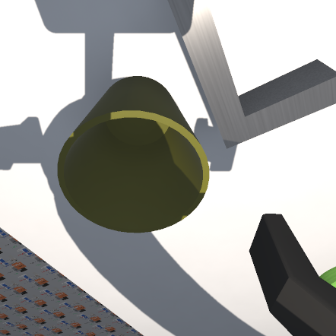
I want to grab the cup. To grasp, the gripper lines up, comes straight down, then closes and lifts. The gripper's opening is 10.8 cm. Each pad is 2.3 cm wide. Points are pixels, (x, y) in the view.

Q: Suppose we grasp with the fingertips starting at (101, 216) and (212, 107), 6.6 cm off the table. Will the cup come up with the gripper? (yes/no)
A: yes
